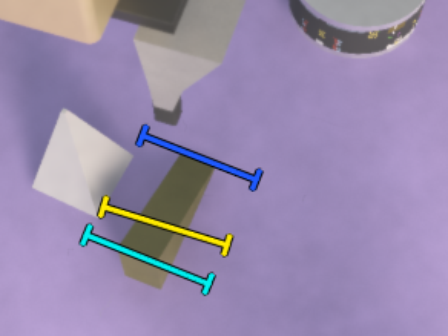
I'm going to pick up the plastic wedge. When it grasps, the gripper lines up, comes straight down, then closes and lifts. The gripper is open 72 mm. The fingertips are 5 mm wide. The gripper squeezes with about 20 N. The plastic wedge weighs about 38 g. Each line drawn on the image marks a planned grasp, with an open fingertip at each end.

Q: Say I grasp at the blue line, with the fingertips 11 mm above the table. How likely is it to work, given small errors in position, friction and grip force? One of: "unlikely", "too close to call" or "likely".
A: unlikely
